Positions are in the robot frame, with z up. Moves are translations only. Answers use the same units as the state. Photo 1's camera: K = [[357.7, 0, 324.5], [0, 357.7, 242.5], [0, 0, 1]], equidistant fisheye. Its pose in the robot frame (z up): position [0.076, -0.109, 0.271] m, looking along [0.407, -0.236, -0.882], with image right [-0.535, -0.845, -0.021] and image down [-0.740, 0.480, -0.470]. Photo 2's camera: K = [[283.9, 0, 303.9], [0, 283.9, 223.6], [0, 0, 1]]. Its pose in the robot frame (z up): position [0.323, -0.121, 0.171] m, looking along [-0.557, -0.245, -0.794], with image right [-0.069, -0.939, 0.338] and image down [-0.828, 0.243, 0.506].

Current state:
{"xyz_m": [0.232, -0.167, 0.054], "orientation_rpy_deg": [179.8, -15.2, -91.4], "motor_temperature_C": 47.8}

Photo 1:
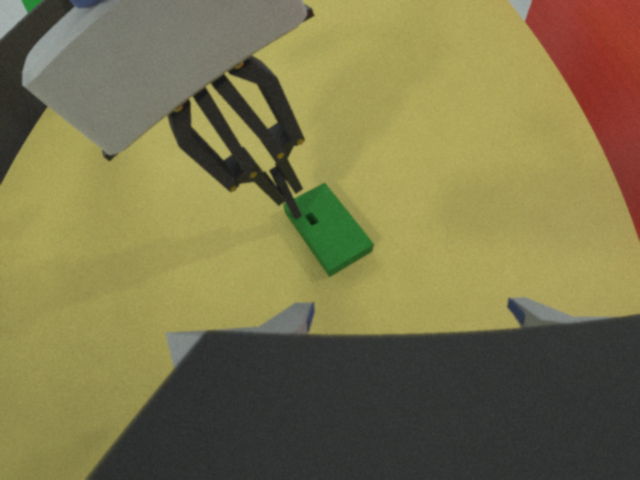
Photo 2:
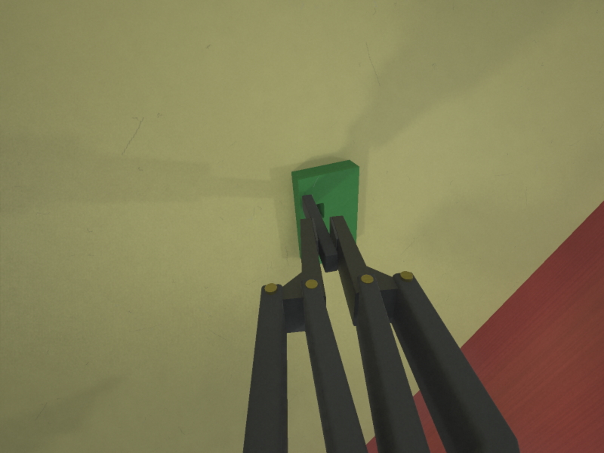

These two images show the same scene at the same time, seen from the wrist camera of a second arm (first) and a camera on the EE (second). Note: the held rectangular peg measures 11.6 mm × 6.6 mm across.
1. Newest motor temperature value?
47.8 C

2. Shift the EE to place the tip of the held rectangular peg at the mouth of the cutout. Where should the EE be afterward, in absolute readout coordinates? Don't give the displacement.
[0.221, -0.176, 0.052]
